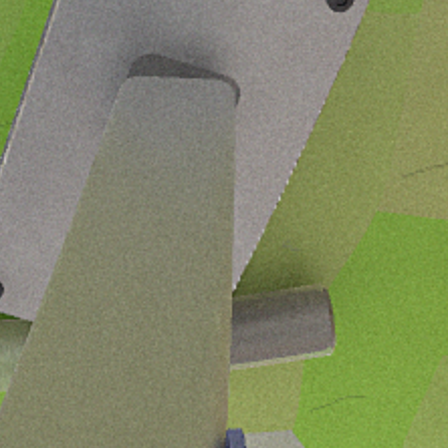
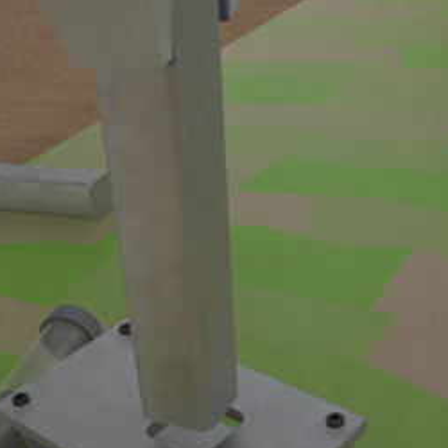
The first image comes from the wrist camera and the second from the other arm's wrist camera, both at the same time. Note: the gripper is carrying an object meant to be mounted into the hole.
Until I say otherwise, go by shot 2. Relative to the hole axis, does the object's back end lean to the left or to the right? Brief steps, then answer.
Tip at (191, 405)
50 mm back along its center line: (171, 199)
If it were straight, that would be at (147, 210)
The difference has a component of 25.9 px to the right
At about 5.08 px/mm, that's 25.9 / 5.08 = 5.1 mm
Its back end leans asin(5.1 / 50) = 6° that way, so its tip points to the left
So: right
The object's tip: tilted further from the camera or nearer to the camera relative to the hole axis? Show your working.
If it were straight, the object would be seen about 51° from end-on
It's seen about 56° from end-on
Its back end leans 56 - 51 = 5° further from the camera, so its tip points nearer to the camera
So: nearer
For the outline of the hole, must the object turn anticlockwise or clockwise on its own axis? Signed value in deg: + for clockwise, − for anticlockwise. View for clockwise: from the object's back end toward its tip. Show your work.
Across its tip, its midline runs from (158, 398) to (225, 412)
Matched to the hole, that would run from (165, 392) to (218, 418)
So it's rolled about 18° anticlockwise
So: 18
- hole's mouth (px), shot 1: (173, 114)
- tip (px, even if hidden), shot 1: (175, 130)
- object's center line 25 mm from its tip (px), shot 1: (162, 203)
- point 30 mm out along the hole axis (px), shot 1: (184, 207)
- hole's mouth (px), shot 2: (195, 424)
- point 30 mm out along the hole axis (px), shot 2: (172, 321)
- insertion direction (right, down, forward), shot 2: [0.10, 0.76, 0.65]
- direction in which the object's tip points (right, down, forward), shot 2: [0.02, 0.82, 0.57]
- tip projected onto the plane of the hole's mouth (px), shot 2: (195, 424)
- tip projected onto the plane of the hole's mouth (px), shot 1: (173, 114)
